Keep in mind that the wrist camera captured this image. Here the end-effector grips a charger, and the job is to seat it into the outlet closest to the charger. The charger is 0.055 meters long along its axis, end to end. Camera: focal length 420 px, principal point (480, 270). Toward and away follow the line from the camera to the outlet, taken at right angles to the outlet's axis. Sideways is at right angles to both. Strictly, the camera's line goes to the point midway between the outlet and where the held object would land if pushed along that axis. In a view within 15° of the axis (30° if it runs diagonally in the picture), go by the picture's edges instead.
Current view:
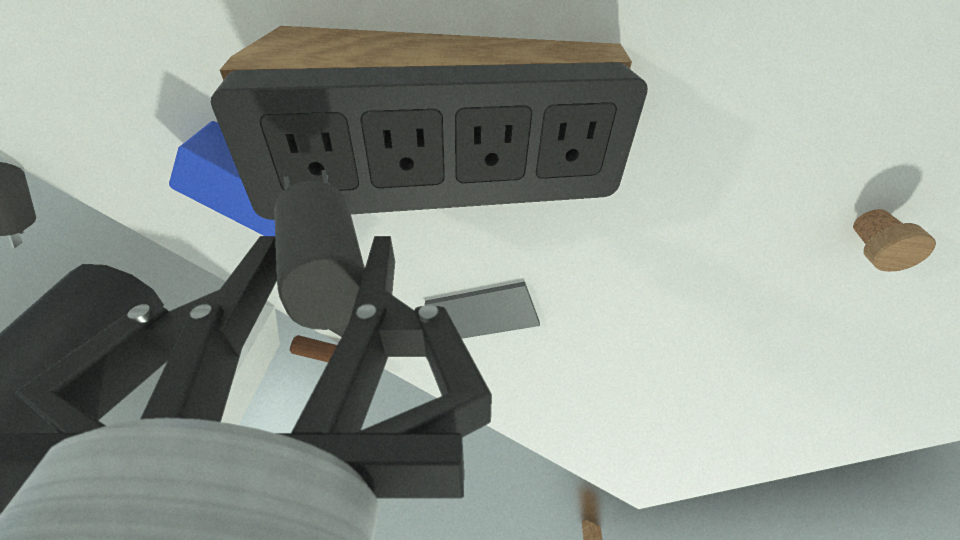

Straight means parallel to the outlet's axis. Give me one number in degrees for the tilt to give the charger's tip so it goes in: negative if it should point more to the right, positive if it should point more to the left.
-10°

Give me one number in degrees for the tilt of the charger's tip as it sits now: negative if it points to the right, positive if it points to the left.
+10°

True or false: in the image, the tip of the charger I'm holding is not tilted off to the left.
False

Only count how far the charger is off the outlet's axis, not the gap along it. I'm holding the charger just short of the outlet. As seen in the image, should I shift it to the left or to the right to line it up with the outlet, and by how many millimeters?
To the left, 2.5 mm

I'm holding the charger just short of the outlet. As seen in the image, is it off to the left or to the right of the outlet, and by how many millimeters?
To the right, 2.5 mm

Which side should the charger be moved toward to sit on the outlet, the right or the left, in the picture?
left

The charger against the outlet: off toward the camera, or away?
away

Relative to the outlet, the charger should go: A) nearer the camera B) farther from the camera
A
